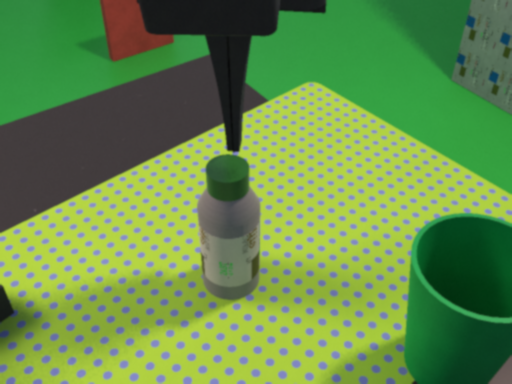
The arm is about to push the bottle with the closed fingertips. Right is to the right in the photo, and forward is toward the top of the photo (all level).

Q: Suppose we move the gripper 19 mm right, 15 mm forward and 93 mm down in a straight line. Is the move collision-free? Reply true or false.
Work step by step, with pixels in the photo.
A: Path of the gripper's tip: [234, 147] to [261, 227]
Height above the table: 100 mm to 8 mm
Nothing is in the way.
Answer: true
